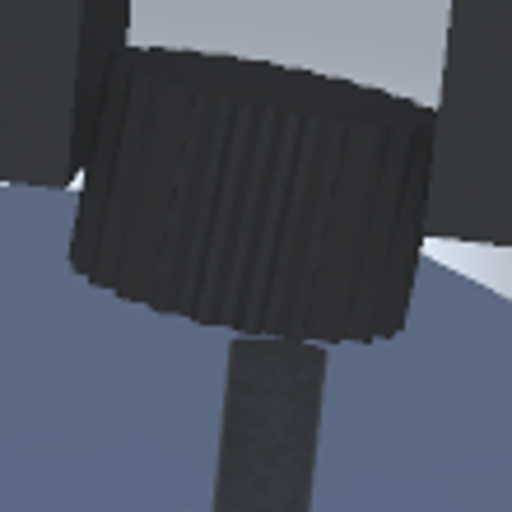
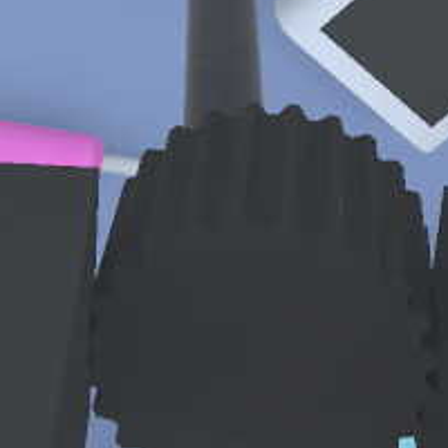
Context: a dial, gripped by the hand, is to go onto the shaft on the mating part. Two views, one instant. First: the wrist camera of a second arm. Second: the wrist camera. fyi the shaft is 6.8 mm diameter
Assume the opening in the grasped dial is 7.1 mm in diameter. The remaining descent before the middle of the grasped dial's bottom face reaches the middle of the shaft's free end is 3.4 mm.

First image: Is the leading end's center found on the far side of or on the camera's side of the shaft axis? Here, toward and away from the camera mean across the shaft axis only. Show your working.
The first image: leading end at [236, 290], shaft at [278, 347]
The second image: leading end at [270, 240], shaft at [225, 201]
Let g be the gap along the axis, d the offset away from the first image's camera, and s the offset to the right in the first image
s ≈ -3.3 mm
In the first image it looks 3.6 mm out along the axis: 0.98 g + 0.18 d = 3.6
In the second image it looks 2.9 mm out along the axis: 0.6 g + 0.8 d + 0.01 s = 2.9
Solving: g = 3.5 mm, d = 1.1 mm
Final answer: Far side

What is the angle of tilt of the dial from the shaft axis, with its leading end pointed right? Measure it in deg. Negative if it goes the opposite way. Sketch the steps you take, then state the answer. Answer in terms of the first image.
Leading end at [236, 290]
10 mm back along its center line: [265, 149]
If it were straight, that would be at [251, 146]
The difference has a component of 14.2 px right
At about 14.72 px/mm, that's 14.2 / 14.72 = 1.0 mm
Its tail end leans asin(1.0 / 10) = 6° that way, so its leading end points left
Final answer: -6

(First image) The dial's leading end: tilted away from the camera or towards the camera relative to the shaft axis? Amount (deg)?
4° away

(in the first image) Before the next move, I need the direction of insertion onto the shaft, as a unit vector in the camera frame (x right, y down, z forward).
[-0.10, 0.99, 0.11]

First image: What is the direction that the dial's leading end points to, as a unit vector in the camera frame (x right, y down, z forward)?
[-0.19, 0.96, 0.18]

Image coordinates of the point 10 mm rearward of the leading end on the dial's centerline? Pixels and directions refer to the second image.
[261, 325]

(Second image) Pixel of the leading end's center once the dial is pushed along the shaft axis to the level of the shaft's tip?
[268, 212]

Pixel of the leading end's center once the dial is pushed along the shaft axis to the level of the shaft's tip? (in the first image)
[231, 339]

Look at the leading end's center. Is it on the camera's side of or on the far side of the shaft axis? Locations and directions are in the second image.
Far side

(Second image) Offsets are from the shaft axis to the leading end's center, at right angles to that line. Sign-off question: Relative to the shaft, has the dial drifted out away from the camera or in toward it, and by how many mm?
Out away from the camera, 1.2 mm
